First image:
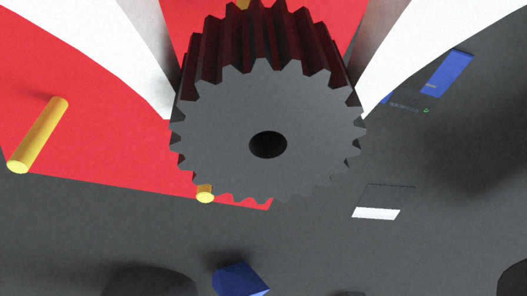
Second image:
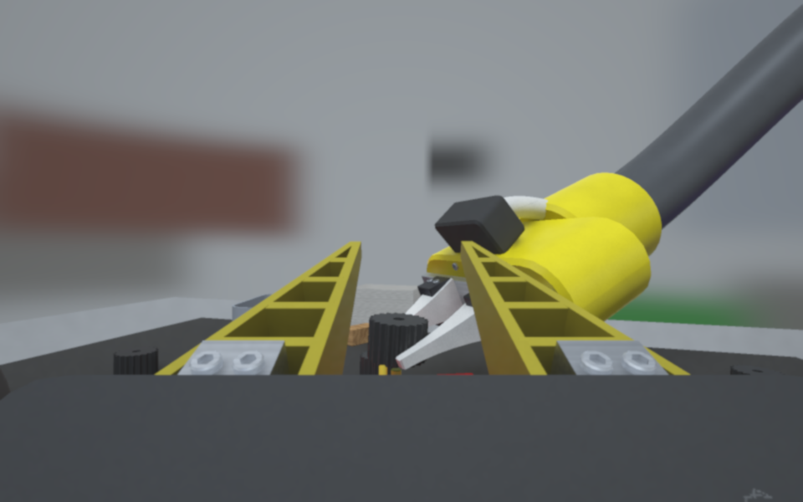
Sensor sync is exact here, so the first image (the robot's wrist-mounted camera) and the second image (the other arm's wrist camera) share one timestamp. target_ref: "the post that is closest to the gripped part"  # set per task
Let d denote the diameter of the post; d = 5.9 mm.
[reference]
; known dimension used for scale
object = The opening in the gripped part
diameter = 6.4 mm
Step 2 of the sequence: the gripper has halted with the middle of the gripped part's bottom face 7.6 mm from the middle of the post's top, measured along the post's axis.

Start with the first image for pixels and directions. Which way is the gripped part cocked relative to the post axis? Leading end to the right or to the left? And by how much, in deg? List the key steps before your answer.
Leading end at [261, 74]
20 mm back along its center line: [267, 138]
If it were straight, that would be at [261, 140]
The difference has a component of 6.1 px to the right
At about 5.89 px/mm, that's 6.1 / 5.89 = 1.0 mm
Its rear end leans asin(1.0 / 20) = 3° that way, so its leading end points to the left
=> left, 3 degrees
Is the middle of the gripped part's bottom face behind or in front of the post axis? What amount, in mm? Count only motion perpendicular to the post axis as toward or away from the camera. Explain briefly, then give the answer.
The first image: leading end at [261, 74], post at [244, 49]
The second image: leading end at [396, 357], post at [396, 369]
Let g be the gap along the axis, d the offset away from the first image's camera, and s the offset to the right in the first image
s ≈ 4.0 mm
In the first image it looks 4.8 mm out along the axis: 0.5 g + 0.87 d - 0.04 s = 4.8
In the second image it looks 5.9 mm out along the axis: 0.95 g - 0.11 d - 0.28 s = 5.9
Solving: g = 7.5 mm, d = 1.4 mm
=> behind, 1.4 mm
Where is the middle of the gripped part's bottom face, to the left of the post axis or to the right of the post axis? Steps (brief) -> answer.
Leading end at [261, 74], post at [244, 49]
Gap along the axis ≈ 7.6 mm
Pushed straight on, it lands at [261, 55]
Its miss has a component of 18.0 px to the right
Scale that way ≈ 4.48 px/mm
Offset = 18.0 / 4.48 = 4.0 mm
=> right
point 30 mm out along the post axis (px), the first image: [236, 144]
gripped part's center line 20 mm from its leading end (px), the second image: [398, 321]
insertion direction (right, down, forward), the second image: [-0.01, 1.00, 0.01]
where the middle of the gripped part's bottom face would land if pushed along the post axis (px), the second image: [396, 371]
